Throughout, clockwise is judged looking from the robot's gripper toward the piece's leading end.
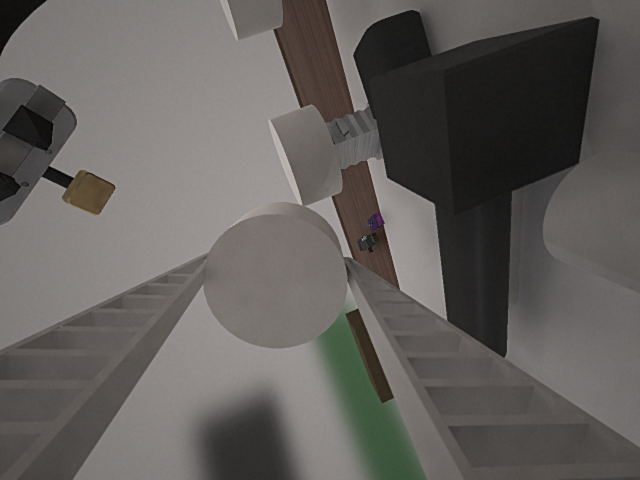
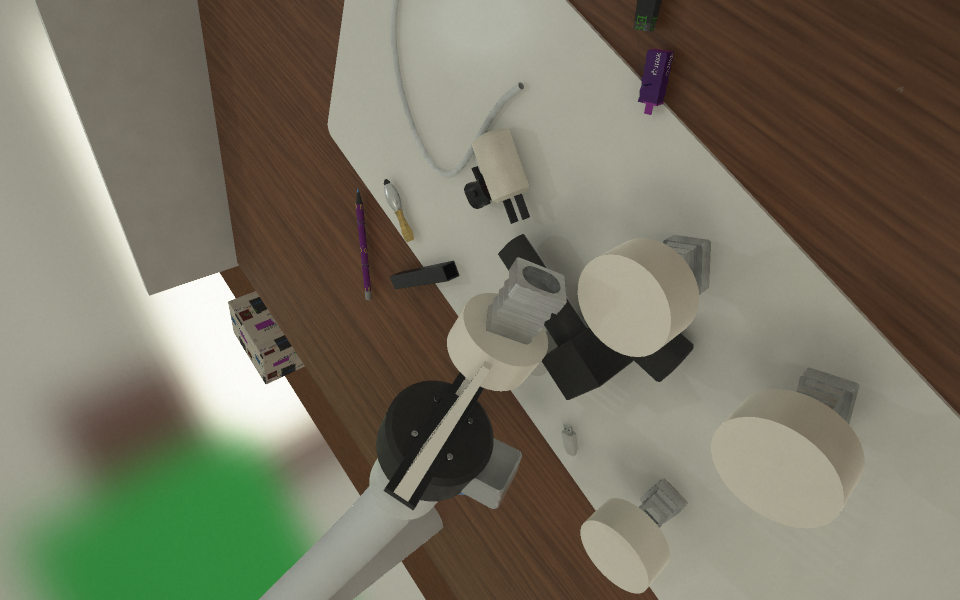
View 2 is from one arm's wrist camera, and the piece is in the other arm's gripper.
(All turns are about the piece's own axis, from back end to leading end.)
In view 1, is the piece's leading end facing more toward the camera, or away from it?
Away
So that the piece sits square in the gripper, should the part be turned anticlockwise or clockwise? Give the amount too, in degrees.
21° anticlockwise
